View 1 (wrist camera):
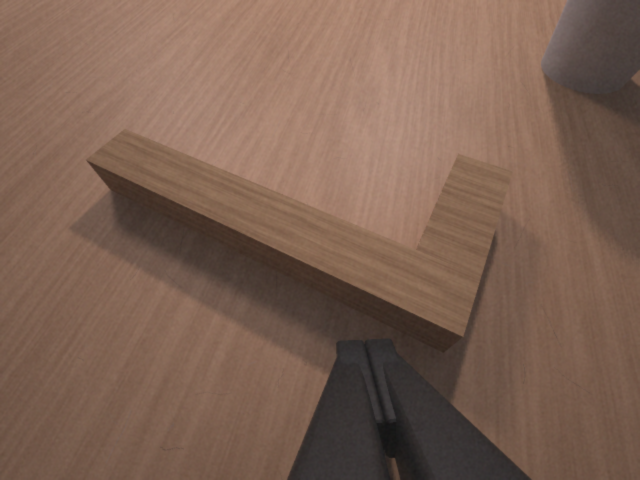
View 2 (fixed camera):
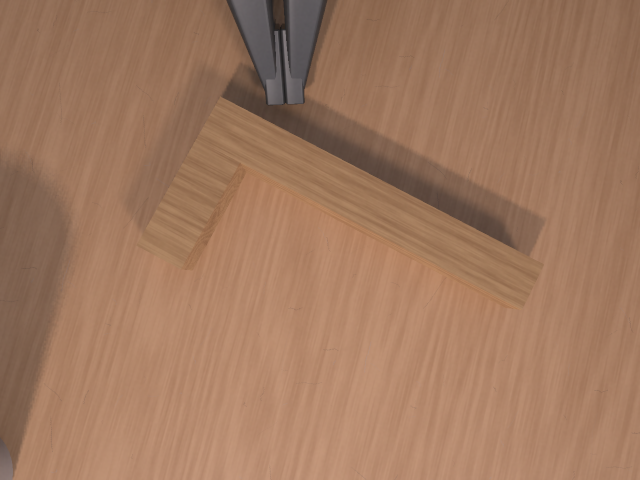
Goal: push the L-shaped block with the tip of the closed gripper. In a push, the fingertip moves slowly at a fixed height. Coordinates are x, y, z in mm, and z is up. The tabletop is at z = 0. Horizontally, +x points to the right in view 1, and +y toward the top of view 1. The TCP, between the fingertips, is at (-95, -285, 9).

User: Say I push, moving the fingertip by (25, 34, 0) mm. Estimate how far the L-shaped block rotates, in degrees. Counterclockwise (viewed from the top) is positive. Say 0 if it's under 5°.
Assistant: 17

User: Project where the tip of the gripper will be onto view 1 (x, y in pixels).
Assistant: (421, 265)

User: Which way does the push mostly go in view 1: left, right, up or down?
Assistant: up

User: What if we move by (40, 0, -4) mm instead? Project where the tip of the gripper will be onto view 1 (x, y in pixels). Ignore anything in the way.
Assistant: (479, 356)

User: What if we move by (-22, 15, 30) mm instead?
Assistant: (293, 276)

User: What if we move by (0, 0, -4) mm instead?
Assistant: (362, 357)
